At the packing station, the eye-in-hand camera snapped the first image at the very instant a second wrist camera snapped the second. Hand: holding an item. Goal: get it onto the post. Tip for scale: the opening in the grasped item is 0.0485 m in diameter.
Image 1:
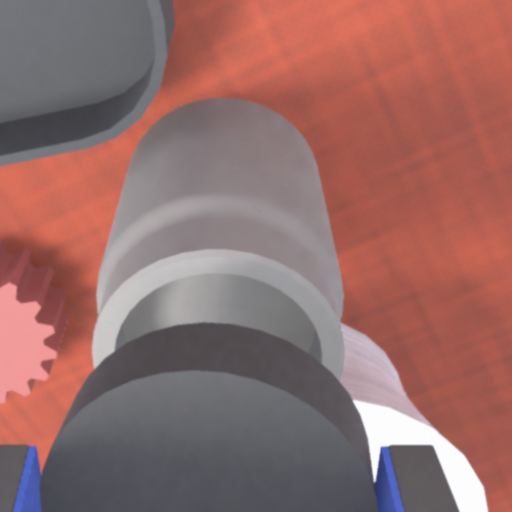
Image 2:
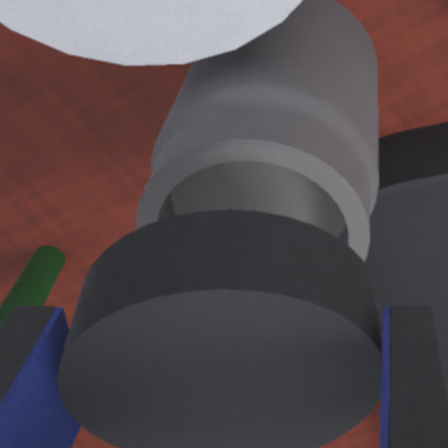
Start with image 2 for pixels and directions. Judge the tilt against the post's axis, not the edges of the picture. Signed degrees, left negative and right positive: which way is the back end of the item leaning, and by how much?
+6°
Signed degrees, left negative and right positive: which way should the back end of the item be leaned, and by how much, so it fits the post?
-6°
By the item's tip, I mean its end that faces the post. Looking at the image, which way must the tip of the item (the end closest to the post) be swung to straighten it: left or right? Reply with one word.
right
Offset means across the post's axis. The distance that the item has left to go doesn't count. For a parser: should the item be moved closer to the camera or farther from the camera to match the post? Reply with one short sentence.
It should be moved farther from the camera.
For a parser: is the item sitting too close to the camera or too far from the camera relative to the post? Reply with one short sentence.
It is too close to the camera.
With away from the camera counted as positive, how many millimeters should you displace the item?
3.2 mm
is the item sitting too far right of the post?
no
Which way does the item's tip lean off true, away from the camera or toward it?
Toward
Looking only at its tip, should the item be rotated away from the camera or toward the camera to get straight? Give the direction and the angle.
Away from the camera, 7°
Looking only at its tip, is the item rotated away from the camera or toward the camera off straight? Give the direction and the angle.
Toward the camera, 7°
